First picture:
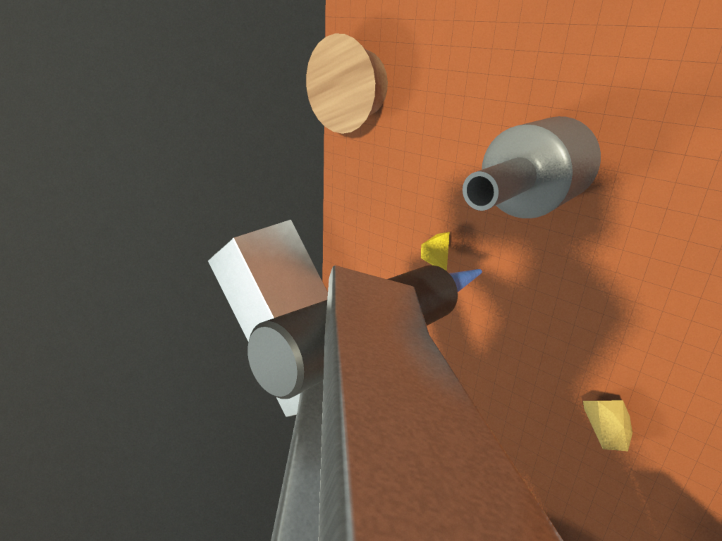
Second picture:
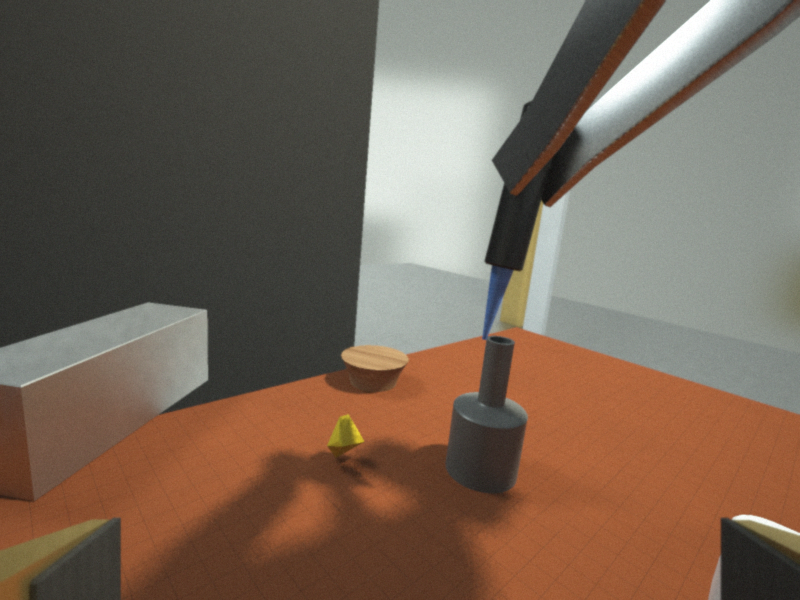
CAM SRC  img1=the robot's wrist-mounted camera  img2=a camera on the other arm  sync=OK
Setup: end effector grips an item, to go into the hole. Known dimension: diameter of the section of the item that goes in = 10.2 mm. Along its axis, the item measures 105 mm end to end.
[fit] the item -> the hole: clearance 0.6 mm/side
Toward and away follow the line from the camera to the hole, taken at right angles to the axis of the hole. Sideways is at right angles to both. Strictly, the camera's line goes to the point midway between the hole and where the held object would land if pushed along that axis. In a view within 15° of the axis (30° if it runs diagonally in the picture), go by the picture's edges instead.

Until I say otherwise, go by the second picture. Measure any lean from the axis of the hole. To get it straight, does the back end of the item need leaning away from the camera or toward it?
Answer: Toward the camera
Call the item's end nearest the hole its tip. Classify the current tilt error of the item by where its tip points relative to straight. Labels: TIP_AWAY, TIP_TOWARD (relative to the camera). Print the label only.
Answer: TIP_TOWARD
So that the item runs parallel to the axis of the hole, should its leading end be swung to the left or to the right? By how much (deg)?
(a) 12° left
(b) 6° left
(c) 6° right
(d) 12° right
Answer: c
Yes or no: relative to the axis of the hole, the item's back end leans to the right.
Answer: Yes
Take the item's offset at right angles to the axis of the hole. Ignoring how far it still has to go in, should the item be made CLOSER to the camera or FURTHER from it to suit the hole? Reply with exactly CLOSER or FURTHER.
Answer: FURTHER
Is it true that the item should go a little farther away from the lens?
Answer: Yes
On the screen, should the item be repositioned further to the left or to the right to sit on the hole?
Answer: It should be repositioned further to the right.
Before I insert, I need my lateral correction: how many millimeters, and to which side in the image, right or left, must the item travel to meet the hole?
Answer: 7.9 mm, right
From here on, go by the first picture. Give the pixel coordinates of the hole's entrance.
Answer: [480, 191]
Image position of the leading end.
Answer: [479, 271]
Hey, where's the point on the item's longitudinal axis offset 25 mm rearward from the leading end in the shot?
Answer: [448, 285]
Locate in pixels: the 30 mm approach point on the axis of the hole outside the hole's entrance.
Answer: [437, 209]
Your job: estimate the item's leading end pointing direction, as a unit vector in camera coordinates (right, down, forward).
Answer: [0.61, -0.18, 0.77]
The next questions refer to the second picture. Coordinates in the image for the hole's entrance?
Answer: [500, 340]
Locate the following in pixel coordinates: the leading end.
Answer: [484, 339]
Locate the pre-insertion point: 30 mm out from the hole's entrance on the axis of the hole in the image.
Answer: [509, 284]
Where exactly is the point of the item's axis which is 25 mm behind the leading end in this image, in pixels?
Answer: [497, 287]
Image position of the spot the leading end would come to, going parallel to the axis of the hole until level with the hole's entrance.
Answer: [481, 354]
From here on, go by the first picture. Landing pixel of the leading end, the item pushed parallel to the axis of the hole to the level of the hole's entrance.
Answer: [488, 265]
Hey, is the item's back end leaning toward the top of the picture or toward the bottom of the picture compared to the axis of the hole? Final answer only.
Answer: Up
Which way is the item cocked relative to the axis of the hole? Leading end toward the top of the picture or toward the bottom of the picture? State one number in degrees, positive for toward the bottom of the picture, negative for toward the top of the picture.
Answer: 5
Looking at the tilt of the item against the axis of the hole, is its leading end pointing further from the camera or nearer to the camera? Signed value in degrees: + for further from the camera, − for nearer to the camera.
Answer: 7
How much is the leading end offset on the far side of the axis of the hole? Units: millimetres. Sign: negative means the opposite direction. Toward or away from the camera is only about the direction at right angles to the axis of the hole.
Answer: 12.4
